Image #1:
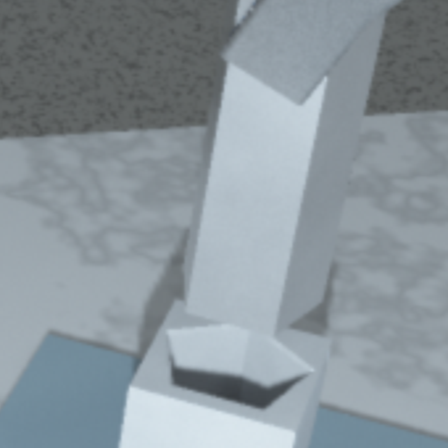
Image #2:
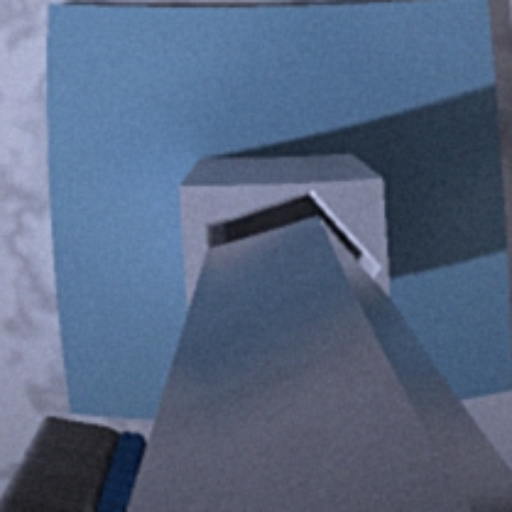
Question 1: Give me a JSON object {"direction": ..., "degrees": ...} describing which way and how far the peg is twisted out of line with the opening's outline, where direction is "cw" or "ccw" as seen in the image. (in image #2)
{"direction": "cw", "degrees": 1.7}
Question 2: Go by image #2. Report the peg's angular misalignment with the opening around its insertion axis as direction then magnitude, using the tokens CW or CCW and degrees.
CW 1.7
